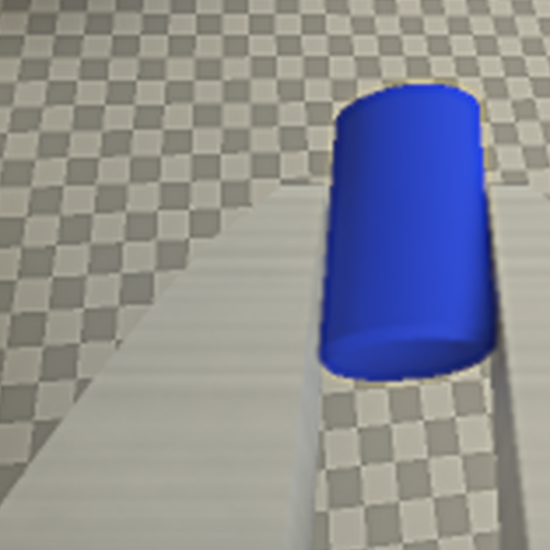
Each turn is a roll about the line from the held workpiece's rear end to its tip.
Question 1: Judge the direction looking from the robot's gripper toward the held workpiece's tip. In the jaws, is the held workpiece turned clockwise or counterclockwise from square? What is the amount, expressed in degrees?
Counterclockwise, 18°
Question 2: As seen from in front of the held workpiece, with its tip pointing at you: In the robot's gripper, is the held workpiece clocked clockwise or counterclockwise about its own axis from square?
Clockwise
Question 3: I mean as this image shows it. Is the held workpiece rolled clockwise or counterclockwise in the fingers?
Counterclockwise
